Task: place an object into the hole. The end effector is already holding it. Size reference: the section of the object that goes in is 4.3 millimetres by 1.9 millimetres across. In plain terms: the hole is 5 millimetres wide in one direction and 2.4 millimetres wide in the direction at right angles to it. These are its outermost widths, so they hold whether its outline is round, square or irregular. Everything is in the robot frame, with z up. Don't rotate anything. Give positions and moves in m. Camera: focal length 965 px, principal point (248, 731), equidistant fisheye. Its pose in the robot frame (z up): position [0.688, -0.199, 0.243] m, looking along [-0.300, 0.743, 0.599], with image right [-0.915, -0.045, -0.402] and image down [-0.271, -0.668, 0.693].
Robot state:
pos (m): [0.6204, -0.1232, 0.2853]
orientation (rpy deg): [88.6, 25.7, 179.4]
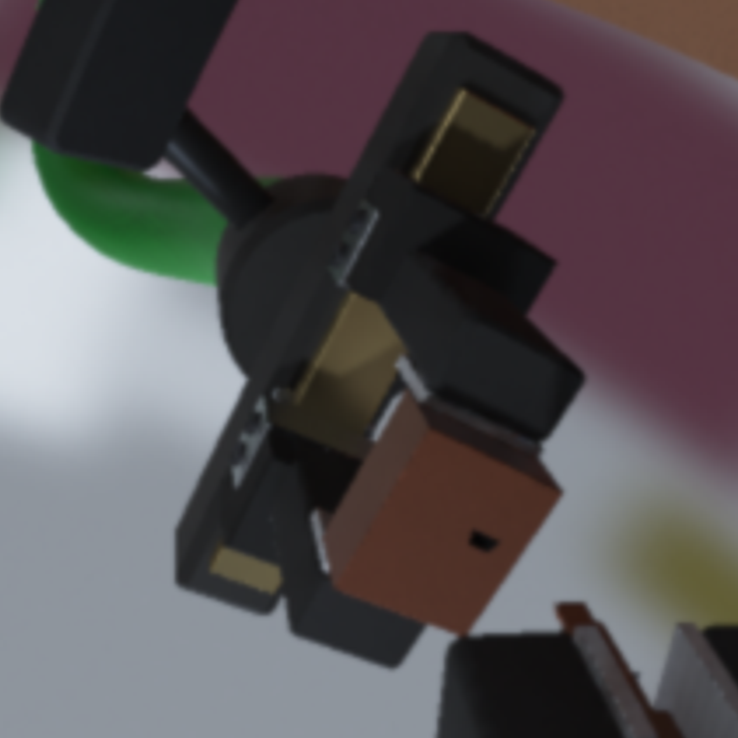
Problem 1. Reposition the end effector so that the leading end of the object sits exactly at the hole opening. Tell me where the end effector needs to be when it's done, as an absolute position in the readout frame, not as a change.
[0.6207, -0.0957, 0.2931]
